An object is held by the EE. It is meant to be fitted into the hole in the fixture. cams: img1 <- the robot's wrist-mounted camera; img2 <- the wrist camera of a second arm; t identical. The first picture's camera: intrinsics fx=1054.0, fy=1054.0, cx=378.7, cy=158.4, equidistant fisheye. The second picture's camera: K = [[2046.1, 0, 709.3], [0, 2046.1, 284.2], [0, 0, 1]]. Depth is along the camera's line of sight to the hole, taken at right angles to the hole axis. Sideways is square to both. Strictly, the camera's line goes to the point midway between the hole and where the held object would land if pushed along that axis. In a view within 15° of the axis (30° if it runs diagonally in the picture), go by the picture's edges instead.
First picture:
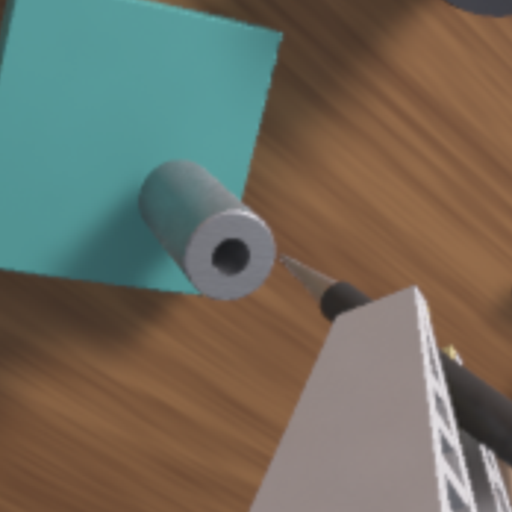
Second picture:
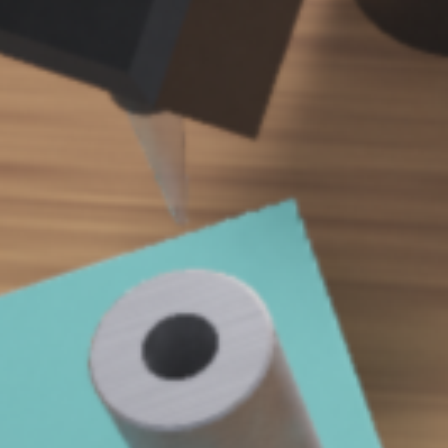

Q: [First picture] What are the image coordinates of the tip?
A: (282, 257)
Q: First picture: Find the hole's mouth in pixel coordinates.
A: (230, 257)
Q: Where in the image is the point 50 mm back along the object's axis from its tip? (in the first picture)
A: (447, 385)
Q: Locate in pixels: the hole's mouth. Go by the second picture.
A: (180, 346)
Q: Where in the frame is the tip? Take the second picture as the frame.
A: (182, 222)
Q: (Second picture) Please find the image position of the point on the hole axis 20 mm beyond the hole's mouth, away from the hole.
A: (123, 231)
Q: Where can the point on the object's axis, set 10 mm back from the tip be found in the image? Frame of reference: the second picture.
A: (166, 156)
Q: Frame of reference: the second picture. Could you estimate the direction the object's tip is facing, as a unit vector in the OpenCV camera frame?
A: [-0.08, 0.54, 0.84]
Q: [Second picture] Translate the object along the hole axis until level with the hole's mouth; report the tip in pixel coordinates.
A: (212, 291)
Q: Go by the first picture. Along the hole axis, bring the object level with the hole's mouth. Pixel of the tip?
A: (259, 235)
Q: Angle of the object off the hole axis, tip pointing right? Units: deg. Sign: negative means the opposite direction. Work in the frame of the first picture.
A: -6
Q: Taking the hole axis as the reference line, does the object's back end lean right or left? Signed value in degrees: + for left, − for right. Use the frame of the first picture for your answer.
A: -6
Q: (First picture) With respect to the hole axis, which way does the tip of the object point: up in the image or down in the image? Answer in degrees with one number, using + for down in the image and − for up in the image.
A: -2
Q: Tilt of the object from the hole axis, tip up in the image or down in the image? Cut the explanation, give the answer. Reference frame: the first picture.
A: Up
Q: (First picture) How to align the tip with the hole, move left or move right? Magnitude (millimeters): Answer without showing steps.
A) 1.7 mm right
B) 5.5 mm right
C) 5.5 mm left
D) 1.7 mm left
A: C
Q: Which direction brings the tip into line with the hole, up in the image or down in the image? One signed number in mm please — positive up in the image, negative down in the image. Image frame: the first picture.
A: -3.3
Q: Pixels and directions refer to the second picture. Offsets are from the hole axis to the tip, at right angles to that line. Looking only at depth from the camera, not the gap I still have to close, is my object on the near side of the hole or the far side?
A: It's on the far side.
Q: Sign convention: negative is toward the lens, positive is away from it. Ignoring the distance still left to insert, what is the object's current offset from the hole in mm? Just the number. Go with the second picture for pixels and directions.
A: 4.2
